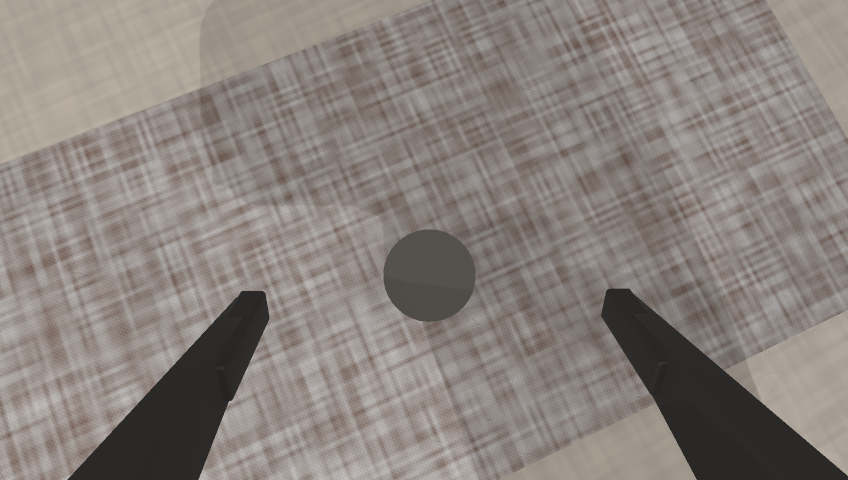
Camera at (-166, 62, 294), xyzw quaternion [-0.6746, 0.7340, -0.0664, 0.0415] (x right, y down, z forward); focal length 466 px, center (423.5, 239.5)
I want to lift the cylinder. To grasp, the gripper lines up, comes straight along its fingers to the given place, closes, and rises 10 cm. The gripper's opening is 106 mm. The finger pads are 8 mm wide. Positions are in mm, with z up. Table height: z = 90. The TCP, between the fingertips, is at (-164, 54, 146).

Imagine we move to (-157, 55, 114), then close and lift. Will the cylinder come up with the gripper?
Yes.

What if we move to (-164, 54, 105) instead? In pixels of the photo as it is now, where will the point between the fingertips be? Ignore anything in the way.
(431, 305)

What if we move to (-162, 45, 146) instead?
(462, 292)

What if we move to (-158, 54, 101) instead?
(429, 291)

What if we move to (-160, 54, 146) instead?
(436, 289)
